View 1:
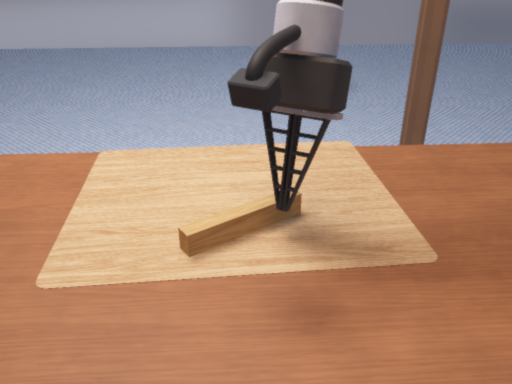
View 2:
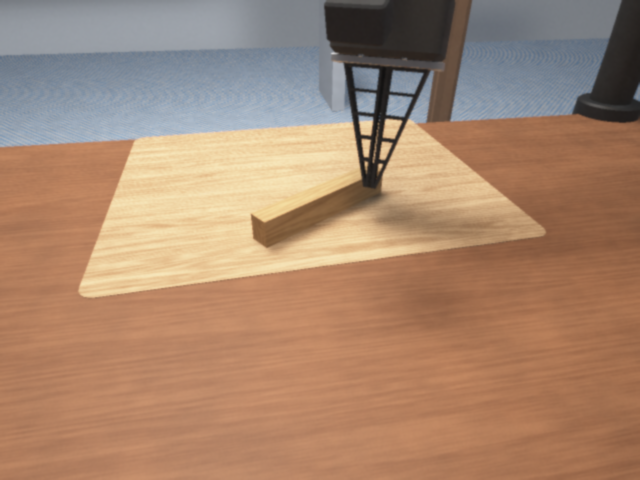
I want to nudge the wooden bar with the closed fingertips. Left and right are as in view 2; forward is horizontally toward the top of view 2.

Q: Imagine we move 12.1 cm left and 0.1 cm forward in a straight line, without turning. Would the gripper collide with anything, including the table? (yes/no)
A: no
